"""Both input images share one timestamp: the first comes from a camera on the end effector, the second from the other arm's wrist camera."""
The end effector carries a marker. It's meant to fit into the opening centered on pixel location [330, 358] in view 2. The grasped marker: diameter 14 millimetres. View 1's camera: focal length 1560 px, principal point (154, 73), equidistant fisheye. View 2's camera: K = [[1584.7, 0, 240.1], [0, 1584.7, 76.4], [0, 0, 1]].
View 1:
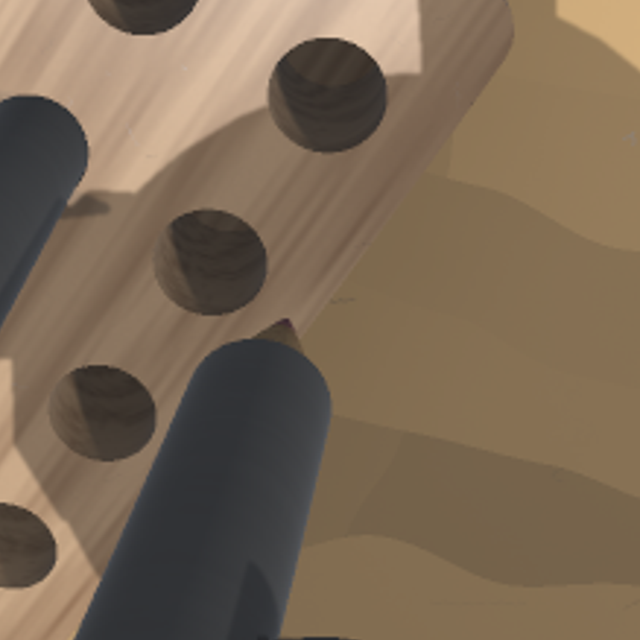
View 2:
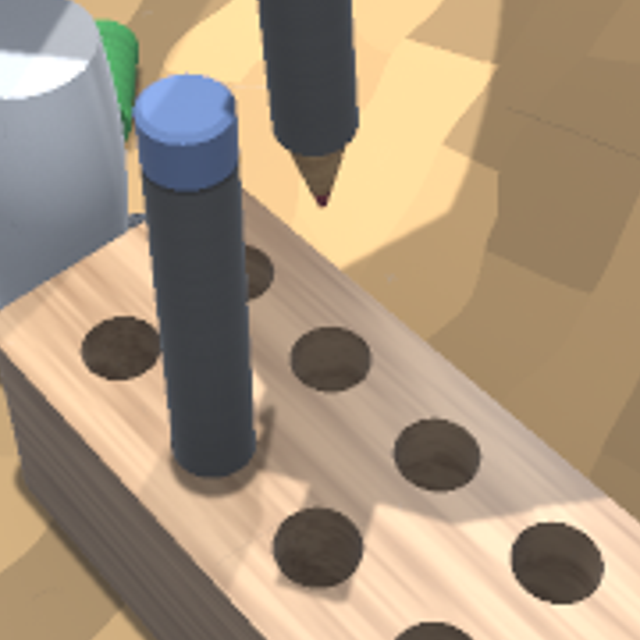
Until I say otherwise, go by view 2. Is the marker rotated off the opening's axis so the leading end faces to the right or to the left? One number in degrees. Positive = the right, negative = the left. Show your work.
Leading end at (322, 205)
30 mm back along its center line: (311, 81)
If it were straight, that would be at (321, 73)
The difference has a component of 10.0 px to the left
At about 6.4 px/mm, that's 10.0 / 6.4 = 1.6 mm
Its tail end leans asin(1.6 / 30) = 3° that way, so its leading end points to the right
Final answer: 3
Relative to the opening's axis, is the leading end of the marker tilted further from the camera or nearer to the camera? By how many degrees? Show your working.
If it were straight, the marker would be seen about 43° from end-on
It's seen about 40° from end-on
Its tail end leans 43 - 40 = 3° nearer to the camera, so its leading end points further from the camera
Final answer: Further, 3°
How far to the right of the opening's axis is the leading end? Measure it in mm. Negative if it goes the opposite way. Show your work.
Leading end at (322, 205), opening at (330, 358)
Gap along the axis ≈ 26.7 mm
Pushed straight in, it lands at (323, 307)
Its miss has a component of 7.2 px to the left
Scale that way ≈ 5.63 px/mm
Offset = 7.2 / 5.63 = 1.3 mm
Final answer: -1.3
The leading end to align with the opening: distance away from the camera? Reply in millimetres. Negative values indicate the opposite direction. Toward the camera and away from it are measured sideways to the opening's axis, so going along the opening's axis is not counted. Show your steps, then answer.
View 2: leading end at (322, 205), opening at (330, 358)
View 1: leading end at (285, 324), opening at (209, 263)
Let g be the gap along the axis, d the offset away from view 2's camera, and s the offset to the right in view 2
s ≈ -1.3 mm
In view 2 it looks 25.6 mm out along the axis: 0.62 g + 0.79 d = 25.6
In view 1 it looks 4.3 mm out along the axis: 0.4 g - 0.45 d + 0.8 s = 4.3
Solving: g = 26.5 mm, d = 11.6 mm
Final answer: -11.6
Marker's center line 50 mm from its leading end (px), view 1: (204, 567)
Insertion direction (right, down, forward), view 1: [0.13, -0.27, 0.95]
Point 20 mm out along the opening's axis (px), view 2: (330, 283)
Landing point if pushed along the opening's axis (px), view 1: (297, 233)
